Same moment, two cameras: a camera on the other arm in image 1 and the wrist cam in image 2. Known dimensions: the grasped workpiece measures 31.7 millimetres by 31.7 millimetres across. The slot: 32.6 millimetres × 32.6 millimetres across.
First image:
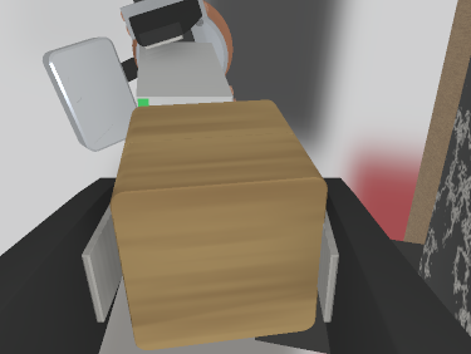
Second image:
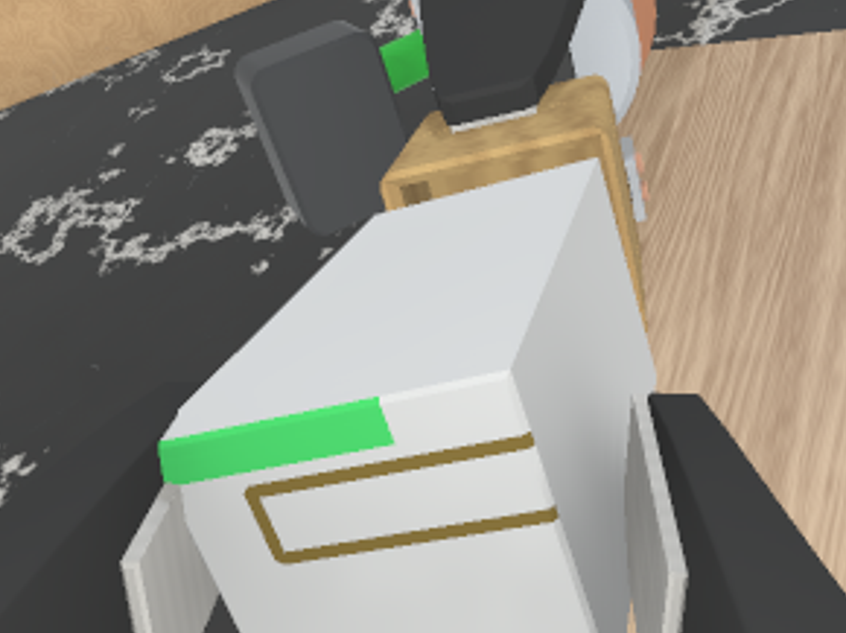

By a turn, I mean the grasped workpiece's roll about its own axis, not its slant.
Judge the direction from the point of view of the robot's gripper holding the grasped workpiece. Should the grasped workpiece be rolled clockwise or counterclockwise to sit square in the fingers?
Clockwise

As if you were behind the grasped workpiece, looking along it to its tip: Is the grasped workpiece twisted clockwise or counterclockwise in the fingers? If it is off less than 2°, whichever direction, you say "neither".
Counterclockwise

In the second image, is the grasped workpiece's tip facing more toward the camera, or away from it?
Away
